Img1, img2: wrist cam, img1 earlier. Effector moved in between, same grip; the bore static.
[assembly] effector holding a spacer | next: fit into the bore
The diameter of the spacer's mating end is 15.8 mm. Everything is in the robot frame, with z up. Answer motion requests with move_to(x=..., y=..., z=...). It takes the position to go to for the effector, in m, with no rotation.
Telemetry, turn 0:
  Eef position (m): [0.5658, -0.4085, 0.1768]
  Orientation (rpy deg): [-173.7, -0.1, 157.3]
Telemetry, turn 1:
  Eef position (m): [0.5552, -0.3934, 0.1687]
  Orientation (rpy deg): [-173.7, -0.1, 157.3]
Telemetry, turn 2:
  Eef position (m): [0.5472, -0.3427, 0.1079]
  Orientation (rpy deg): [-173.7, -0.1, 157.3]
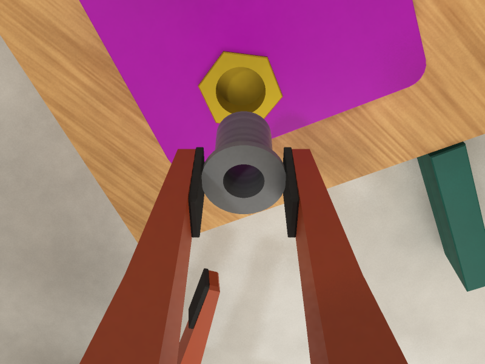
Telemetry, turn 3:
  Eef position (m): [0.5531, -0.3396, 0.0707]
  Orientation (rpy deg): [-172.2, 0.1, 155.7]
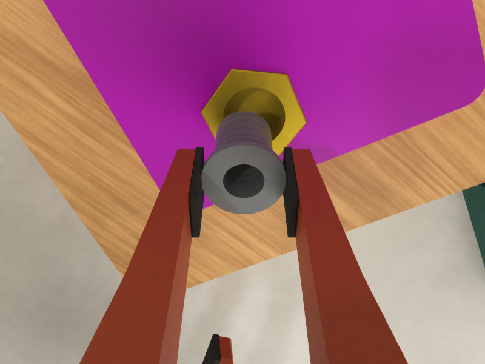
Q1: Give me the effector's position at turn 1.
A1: [0.5552, -0.3934, 0.1687]
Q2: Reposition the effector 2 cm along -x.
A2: move_to(x=0.5331, y=-0.3396, z=0.0707)
